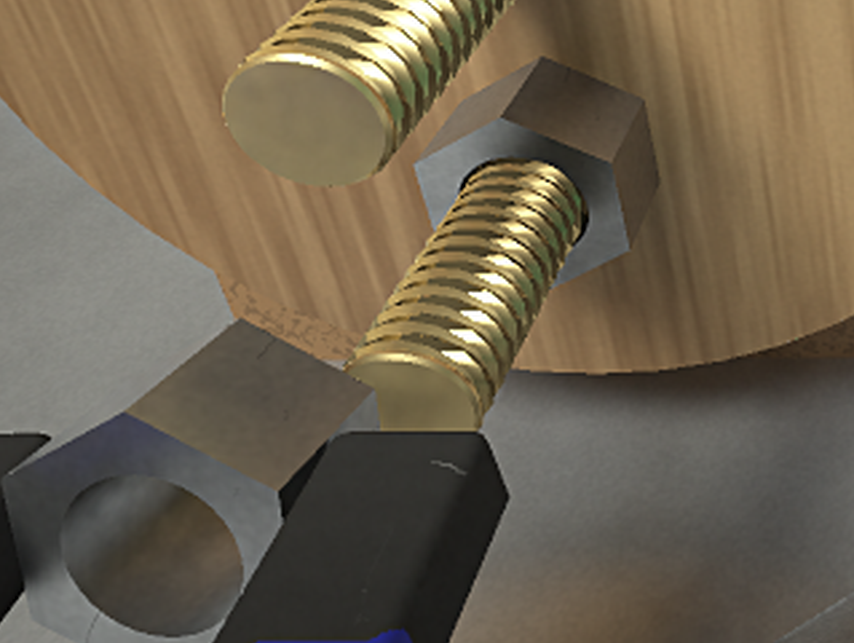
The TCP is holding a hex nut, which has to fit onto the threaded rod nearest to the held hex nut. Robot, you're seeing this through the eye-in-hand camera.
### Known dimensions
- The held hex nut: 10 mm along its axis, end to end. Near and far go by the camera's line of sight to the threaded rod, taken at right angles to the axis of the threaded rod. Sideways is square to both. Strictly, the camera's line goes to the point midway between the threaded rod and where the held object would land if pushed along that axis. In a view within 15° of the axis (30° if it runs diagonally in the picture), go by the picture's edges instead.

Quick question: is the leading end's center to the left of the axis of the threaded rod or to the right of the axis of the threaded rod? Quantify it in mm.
7 mm left

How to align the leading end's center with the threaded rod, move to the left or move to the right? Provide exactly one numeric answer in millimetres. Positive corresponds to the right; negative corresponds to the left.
7

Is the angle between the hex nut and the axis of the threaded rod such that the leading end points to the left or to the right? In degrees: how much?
10° right

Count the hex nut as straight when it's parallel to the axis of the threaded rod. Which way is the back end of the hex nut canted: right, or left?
It's canted left.

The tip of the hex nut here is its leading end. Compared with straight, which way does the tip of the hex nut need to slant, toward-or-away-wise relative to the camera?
Toward the camera

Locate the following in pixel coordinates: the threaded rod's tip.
(405,408)

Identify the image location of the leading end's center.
(264,446)

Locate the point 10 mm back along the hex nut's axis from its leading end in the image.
(154,554)

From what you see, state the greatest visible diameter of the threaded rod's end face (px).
150

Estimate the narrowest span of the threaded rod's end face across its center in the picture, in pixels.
95

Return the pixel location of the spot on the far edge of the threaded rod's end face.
(379,447)

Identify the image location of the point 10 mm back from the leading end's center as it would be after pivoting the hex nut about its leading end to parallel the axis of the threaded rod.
(170,580)

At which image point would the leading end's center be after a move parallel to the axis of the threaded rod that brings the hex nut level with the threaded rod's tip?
(301,394)
